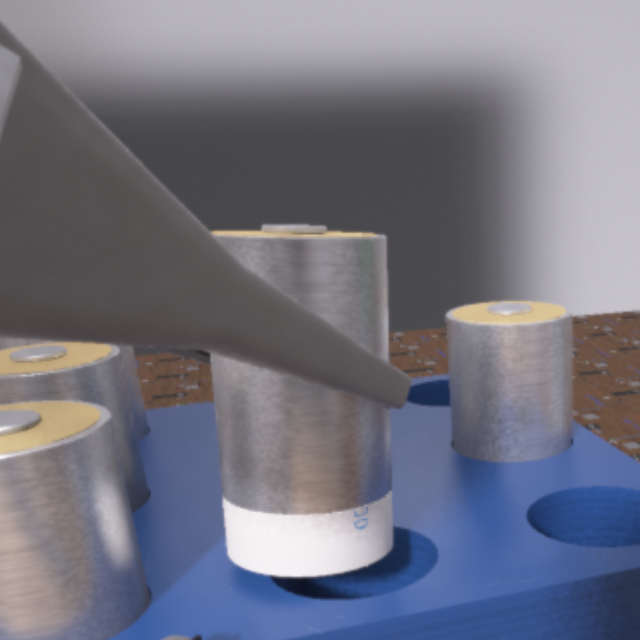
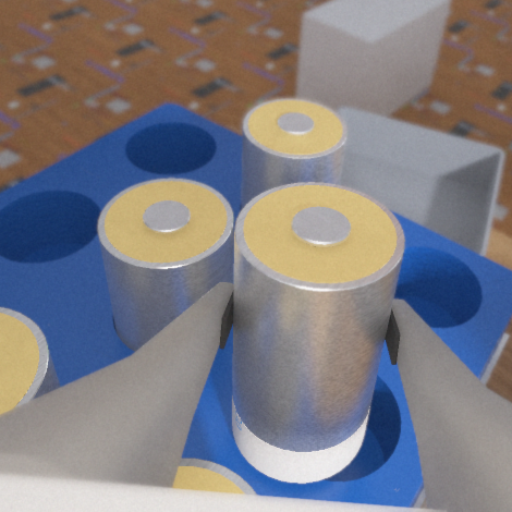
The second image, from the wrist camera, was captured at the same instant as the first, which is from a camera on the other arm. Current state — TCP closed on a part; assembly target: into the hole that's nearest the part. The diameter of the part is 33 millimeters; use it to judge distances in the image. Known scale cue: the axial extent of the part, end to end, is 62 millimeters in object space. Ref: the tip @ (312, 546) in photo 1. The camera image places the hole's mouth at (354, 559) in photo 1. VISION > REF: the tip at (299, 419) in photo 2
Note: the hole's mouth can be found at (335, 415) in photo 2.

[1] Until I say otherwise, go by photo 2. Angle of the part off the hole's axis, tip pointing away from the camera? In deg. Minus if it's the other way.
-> -5
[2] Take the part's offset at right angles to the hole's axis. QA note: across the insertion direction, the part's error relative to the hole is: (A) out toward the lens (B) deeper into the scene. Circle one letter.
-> A
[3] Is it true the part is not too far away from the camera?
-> Yes
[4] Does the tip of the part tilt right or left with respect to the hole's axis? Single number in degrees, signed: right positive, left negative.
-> 1
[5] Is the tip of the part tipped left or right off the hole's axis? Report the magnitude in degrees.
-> Right, 1°
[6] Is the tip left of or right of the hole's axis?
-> Left
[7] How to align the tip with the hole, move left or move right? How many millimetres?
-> Right, 8.9 mm
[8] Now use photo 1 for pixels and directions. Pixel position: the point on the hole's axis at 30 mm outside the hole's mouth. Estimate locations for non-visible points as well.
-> (339, 416)
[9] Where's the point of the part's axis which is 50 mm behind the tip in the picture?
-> (298, 295)
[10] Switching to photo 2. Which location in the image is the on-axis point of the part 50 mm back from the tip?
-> (316, 271)
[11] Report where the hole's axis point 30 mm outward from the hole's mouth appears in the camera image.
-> (350, 344)
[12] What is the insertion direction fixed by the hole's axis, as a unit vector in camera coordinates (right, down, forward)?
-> [-0.11, 0.77, 0.63]
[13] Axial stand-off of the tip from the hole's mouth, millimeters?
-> 1.5 mm
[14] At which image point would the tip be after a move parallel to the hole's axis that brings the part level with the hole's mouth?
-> (298, 423)
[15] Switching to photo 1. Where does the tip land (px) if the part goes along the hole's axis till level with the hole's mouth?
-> (312, 552)
